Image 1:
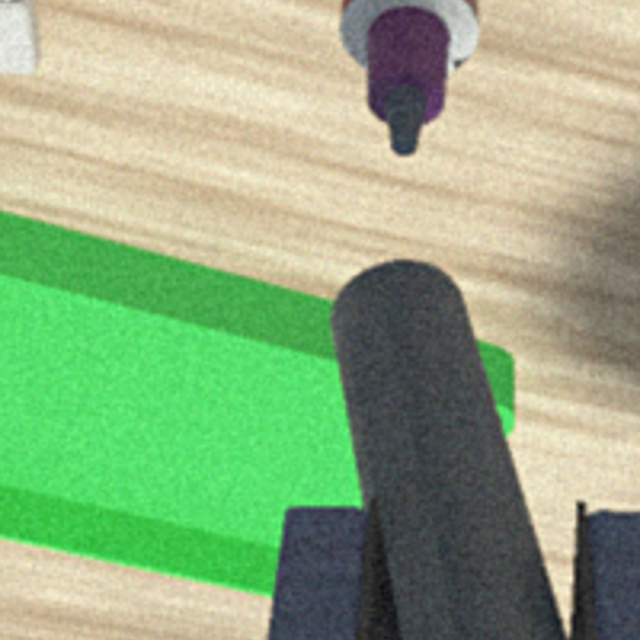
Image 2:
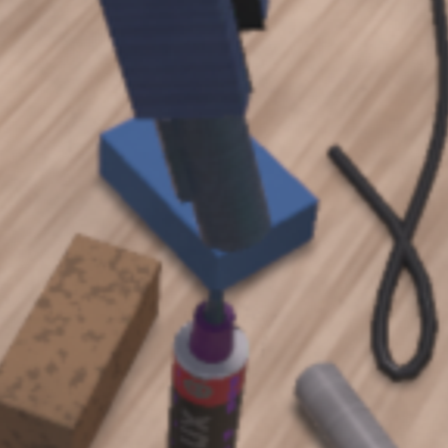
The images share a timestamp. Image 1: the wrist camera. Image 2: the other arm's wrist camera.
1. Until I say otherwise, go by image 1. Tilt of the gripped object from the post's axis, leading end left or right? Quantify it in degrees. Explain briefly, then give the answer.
Leading end at (397, 314)
30 mm back along its center line: (446, 518)
If it were straight, that would be at (385, 589)
The difference has a component of 56.8 px right
At about 11.56 px/mm, that's 56.8 / 11.56 = 4.9 mm
Its back end leans asin(4.9 / 30) = 9° that way, so its leading end points left
So: Left, 9 deg

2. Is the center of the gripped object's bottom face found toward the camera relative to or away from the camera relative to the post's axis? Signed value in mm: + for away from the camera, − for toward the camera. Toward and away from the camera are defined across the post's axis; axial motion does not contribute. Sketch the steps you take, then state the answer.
Image 1: leading end at (397, 314), post at (403, 147)
Image 2: leading end at (236, 230), post at (216, 294)
Let g be the gap along the axis, d the offset away from image 1's camera, and s the offset to the right in image 1
s ≈ 0.1 mm
In image 1 it looks 16.8 mm out along the axis: 0.74 g + 0.67 d = 16.8
In image 2 it looks 2.4 mm across the axis (right is positive): 0.99 d + 0.14 s = 2.4
Solving: g = 20.5 mm, d = 2.4 mm
So: 2.4

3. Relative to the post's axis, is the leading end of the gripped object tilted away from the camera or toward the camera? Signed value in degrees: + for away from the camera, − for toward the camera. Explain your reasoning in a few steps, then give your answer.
If it were straight, the gripped object would be seen about 54° from end-on
It's seen about 36° from end-on
Its back end leans 54 - 36 = 18° toward the camera, so its leading end points away from the camera
So: 18

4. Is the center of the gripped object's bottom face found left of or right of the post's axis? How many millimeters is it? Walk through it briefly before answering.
Leading end at (397, 314), post at (403, 147)
Gap along the axis ≈ 20.4 mm
Pushed straight on, it lands at (404, 162)
Its miss has a component of 0.9 px right
Scale that way ≈ 9.25 px/mm
Offset = 0.9 / 9.25 = 0.1 mm
So: Right, 0.1 mm
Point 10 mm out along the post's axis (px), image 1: (400, 219)
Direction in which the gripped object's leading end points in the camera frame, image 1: [-0.12, -0.53, 0.84]
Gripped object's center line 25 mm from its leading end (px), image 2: (207, 119)
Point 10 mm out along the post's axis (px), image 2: (219, 262)
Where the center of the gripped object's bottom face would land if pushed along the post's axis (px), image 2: (228, 296)
